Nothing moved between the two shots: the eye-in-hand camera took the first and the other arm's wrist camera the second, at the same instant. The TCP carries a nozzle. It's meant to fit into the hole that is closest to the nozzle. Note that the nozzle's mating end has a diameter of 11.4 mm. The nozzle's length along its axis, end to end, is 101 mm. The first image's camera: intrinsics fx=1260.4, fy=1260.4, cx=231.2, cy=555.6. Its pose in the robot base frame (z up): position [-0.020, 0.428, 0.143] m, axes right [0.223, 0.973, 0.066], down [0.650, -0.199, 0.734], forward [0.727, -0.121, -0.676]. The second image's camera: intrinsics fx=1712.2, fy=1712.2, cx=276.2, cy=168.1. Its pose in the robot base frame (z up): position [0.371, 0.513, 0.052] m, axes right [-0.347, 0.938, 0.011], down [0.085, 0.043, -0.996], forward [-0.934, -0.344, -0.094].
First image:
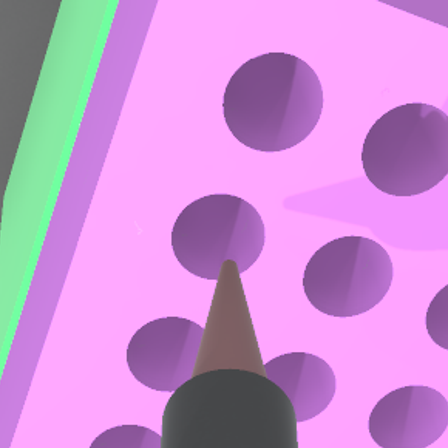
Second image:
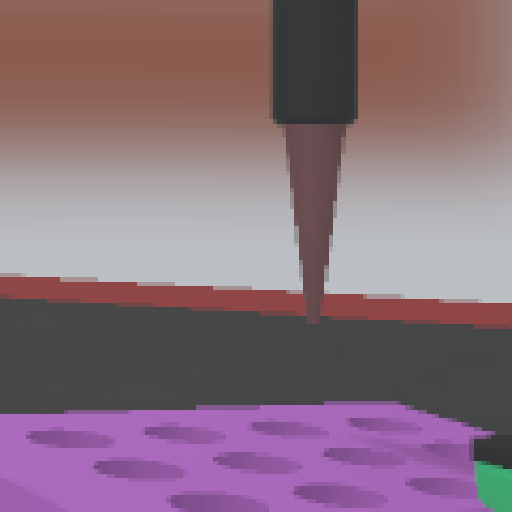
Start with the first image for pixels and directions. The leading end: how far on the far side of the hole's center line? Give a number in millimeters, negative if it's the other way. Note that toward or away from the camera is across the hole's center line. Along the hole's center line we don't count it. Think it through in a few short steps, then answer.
The first image: leading end at (229, 267), hole at (218, 237)
The second image: leading end at (313, 324), hole at (288, 429)
Let g be the gap along the axis, d the offset away from the first image's camera, and s the offset to the right in the first image
s ≈ 0.7 mm
In the first image it looks 4.1 mm out along the axis: 0.47 g + 0.88 d = 4.1
In the second image it looks 19.1 mm out along the axis: 0.98 g - 0.17 d - 0.07 s = 19.1
Solving: g = 18.6 mm, d = -5.3 mm
So: -5.3

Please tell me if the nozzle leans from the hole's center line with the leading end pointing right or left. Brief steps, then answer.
Leading end at (229, 267)
30 mm back along its center line: (229, 390)
If it were straight, that would be at (254, 389)
The difference has a component of 24.6 px left
At about 8.23 px/mm, that's 24.6 / 8.23 = 3.0 mm
Its rear end leans asin(3.0 / 30) = 6° that way, so its leading end points right
So: Right

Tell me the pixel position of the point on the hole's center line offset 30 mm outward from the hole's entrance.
(239, 344)

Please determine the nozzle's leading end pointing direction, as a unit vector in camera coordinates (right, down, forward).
[0.00, -0.67, 0.74]

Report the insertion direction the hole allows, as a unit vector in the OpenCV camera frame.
[-0.10, -0.67, 0.74]

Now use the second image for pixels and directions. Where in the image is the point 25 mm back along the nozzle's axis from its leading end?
(314, 186)

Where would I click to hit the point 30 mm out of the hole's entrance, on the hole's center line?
(304, 262)

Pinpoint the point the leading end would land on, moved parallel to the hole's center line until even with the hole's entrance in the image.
(303, 426)

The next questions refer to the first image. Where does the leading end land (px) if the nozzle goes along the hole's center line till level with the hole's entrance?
(216, 205)

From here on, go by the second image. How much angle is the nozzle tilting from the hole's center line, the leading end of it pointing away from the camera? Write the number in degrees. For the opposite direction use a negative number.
-3

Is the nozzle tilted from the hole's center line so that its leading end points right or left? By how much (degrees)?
5 degrees right

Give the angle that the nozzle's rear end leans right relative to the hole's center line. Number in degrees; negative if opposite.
-5
